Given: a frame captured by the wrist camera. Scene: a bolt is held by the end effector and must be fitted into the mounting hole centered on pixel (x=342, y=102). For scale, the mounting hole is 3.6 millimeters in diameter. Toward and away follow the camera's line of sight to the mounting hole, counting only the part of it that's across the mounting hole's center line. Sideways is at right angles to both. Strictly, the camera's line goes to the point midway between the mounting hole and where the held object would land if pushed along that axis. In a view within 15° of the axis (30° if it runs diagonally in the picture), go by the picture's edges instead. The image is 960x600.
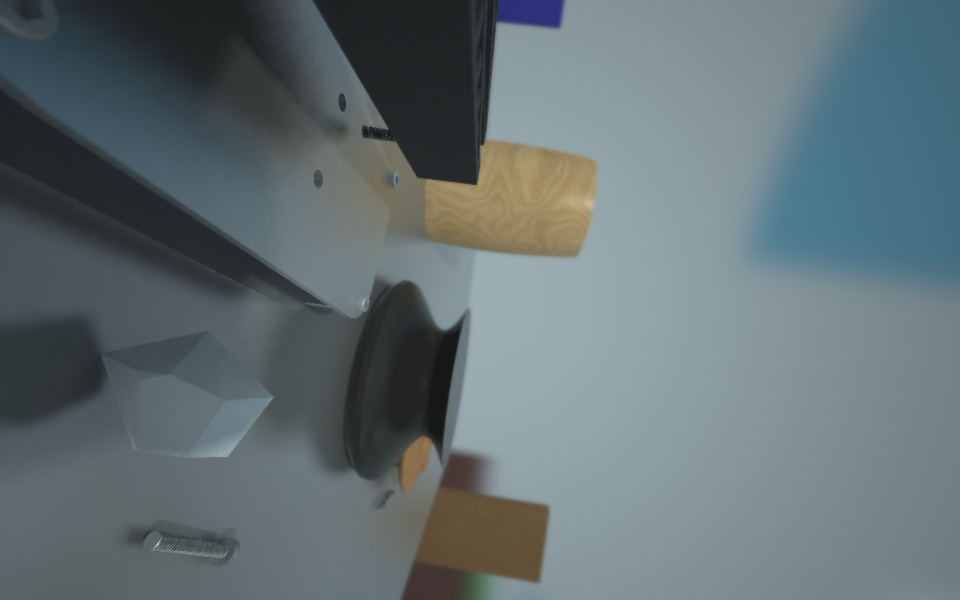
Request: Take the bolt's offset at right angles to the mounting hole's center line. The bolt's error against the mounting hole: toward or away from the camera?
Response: Away
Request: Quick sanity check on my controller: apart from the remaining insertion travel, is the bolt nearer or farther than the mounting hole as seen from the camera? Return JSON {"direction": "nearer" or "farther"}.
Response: {"direction": "farther"}
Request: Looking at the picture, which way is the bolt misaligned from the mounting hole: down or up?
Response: Down
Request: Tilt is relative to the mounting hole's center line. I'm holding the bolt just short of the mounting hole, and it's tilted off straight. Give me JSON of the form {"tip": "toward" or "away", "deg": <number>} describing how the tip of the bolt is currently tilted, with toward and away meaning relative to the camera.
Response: {"tip": "toward", "deg": 12}
